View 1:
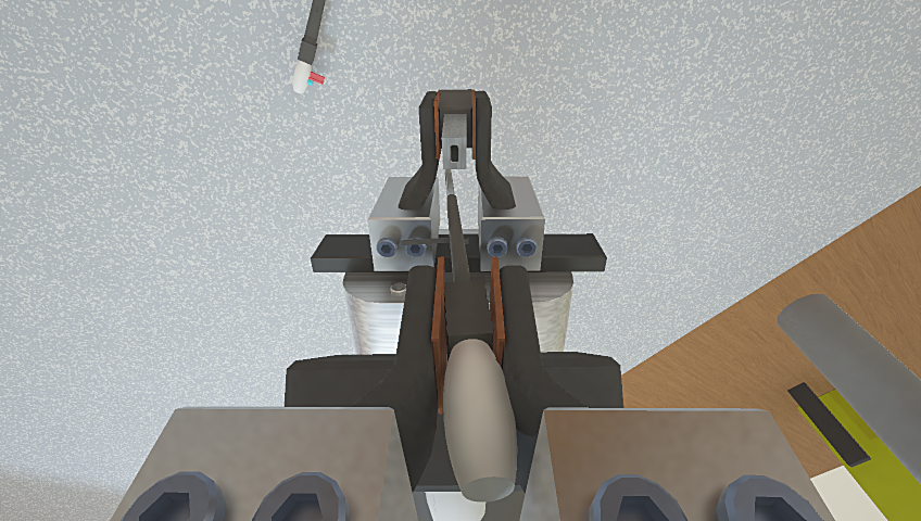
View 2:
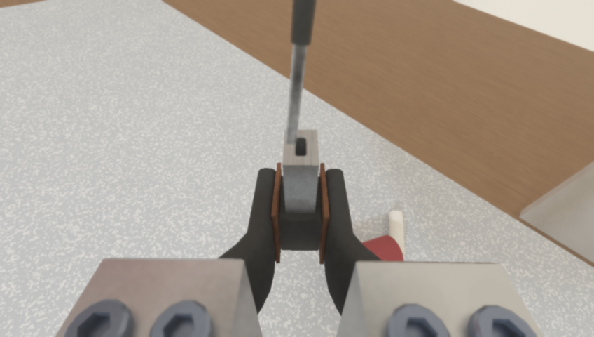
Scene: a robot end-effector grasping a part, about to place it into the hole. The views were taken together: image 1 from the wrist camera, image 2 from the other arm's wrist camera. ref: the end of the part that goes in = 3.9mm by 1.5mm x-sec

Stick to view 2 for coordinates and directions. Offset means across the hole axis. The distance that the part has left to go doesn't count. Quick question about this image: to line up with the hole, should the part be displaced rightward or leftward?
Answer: It should be displaced rightward.

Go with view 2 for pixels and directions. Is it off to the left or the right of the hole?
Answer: left

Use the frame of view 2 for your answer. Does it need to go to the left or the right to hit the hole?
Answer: right

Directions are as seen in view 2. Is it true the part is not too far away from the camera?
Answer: Yes

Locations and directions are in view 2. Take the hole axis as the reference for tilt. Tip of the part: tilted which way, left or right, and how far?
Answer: 5° to the left

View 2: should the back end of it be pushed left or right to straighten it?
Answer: left

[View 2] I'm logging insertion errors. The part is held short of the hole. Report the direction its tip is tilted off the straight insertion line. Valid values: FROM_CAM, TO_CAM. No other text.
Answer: TO_CAM

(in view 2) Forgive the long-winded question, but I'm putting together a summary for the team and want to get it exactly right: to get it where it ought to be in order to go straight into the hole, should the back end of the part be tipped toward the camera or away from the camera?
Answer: Toward

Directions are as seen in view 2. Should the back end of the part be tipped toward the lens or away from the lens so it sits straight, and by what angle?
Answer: Toward the lens, 3°
